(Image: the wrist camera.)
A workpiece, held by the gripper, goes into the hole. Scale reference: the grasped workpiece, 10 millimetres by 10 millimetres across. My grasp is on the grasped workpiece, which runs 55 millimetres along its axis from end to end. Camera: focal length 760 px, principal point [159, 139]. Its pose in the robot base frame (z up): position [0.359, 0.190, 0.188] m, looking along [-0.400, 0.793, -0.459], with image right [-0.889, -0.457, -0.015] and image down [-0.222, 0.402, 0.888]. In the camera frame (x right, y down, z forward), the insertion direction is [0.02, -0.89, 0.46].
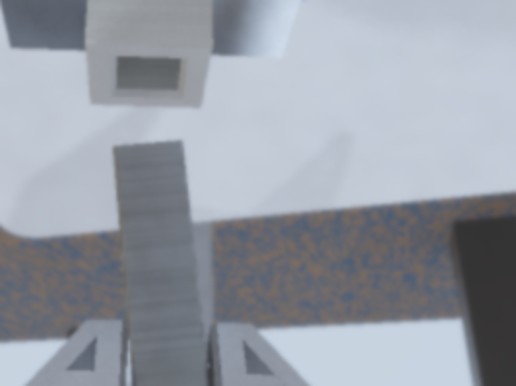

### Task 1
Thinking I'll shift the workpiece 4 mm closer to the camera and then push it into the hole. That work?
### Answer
Not yet. That move goes the wrong way. Swing the workpiece's back end 7 degrees left and 12 degrees closer to the camera, pivoting on its tip. Move the workpiece 4 mm farther from the camera. Then slide it straight in.
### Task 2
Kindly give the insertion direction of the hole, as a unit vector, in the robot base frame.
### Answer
[0.00, 0.00, -1.00]
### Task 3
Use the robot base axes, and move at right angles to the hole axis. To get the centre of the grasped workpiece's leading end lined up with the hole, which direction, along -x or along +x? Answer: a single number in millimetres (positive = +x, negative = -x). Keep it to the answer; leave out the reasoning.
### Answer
-1
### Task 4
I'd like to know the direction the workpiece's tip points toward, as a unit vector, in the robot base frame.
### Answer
[0.19, -0.13, -0.97]
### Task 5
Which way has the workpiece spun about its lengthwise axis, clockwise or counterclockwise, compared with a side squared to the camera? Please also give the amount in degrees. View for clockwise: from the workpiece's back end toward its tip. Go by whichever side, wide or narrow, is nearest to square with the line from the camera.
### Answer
clockwise, 2 degrees
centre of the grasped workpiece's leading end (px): [147, 151]
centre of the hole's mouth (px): [147, 78]
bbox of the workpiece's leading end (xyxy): [112, 139, 183, 162]
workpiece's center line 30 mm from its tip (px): [168, 365]
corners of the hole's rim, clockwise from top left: [114, 59], [181, 61], [177, 95], [115, 93]
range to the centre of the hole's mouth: 12.2 cm
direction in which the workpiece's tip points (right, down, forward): [-0.10, -0.96, 0.26]
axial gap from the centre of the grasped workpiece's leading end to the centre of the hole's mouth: 15 mm
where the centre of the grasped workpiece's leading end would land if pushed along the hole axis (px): [149, 64]
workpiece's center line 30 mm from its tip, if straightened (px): [142, 362]
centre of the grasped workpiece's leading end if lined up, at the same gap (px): [145, 163]
